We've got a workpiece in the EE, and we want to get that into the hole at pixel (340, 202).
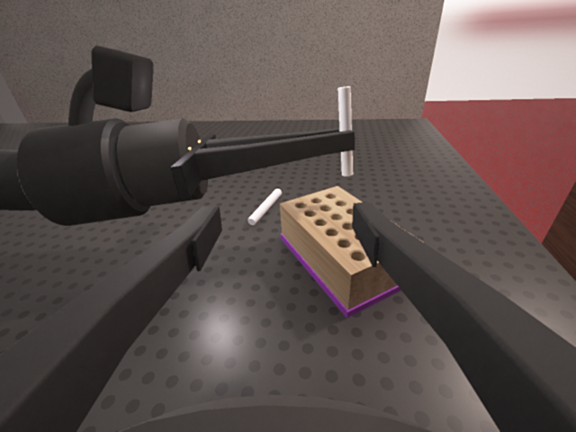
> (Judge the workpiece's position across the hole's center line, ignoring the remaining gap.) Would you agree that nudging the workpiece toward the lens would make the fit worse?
No
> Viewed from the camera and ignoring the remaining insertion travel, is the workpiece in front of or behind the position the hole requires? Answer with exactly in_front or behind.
behind
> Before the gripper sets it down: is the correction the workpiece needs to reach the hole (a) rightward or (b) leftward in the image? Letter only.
b
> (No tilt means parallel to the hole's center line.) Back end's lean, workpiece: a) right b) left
b
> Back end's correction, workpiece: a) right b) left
a
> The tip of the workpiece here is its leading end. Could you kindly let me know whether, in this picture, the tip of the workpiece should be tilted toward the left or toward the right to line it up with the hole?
The tip should be tilted toward the left.
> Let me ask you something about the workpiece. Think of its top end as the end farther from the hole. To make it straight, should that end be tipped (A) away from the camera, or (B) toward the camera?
B
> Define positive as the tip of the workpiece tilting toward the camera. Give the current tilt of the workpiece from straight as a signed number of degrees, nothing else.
8
